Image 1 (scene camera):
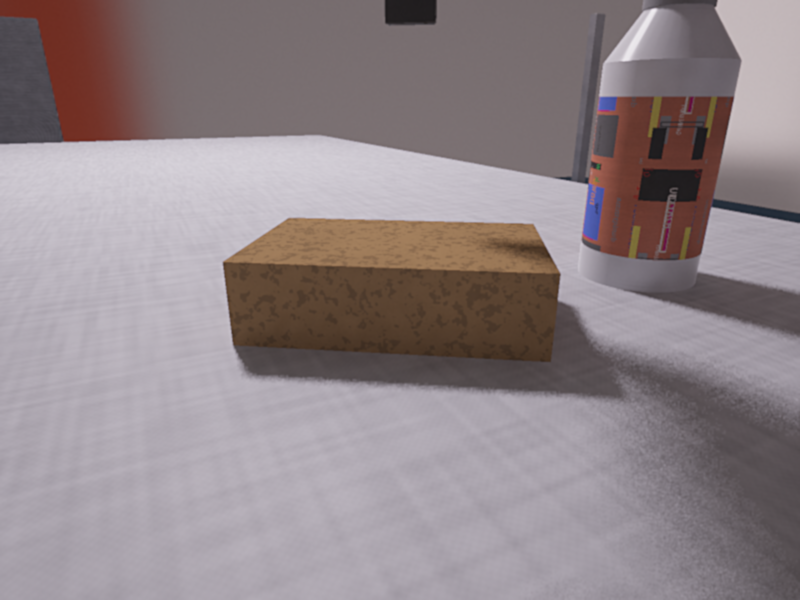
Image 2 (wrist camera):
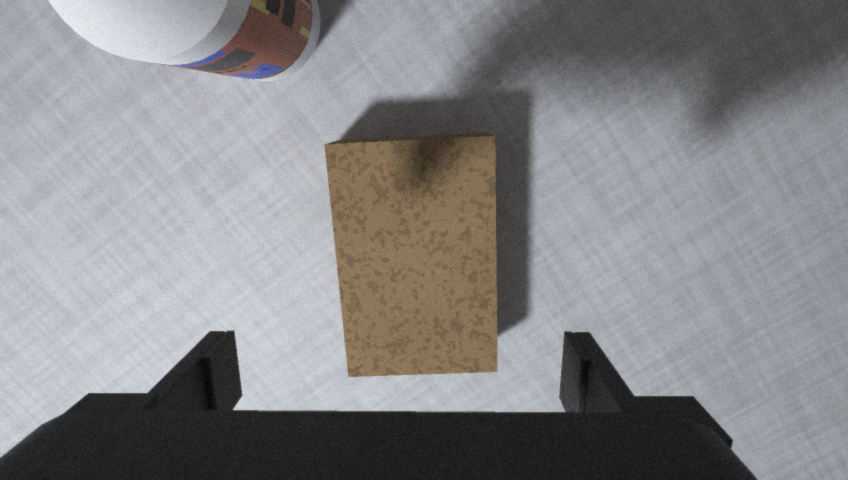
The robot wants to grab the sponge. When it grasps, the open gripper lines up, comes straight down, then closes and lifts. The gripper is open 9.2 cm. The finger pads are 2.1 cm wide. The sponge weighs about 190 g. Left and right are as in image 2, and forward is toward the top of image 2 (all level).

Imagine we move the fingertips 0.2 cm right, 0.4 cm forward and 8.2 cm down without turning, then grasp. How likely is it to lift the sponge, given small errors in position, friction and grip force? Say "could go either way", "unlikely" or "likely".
could go either way
